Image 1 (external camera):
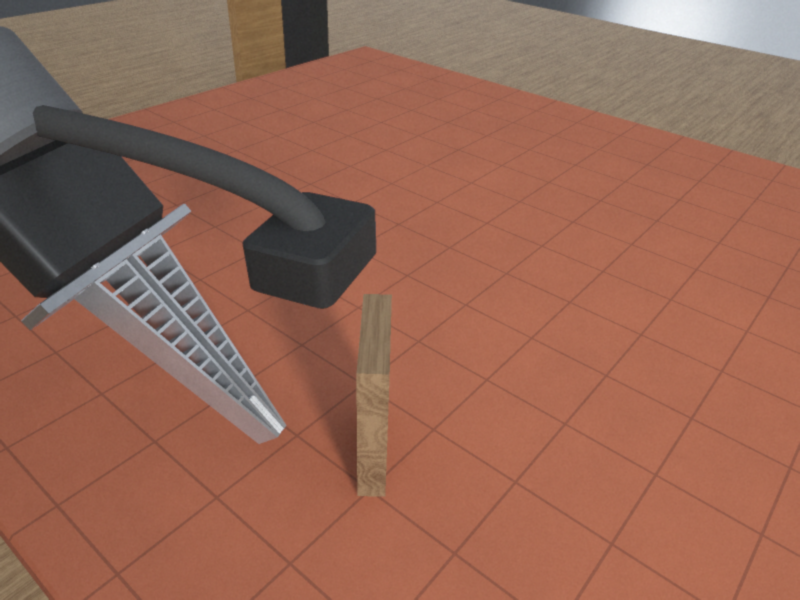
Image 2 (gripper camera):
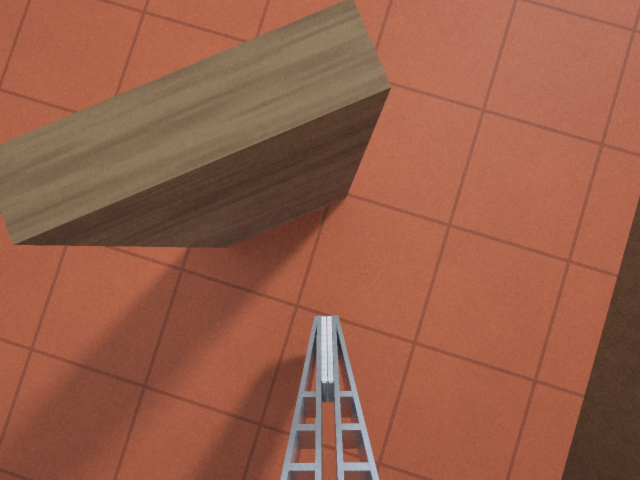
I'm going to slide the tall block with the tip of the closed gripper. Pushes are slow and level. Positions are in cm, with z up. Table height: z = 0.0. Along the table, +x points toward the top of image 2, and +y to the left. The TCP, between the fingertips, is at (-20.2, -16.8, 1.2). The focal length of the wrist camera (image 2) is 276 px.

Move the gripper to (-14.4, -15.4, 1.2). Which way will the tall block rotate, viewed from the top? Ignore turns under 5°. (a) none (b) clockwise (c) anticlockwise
c

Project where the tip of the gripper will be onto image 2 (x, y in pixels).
(292, 188)

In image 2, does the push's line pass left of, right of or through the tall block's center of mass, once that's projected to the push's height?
Right of it
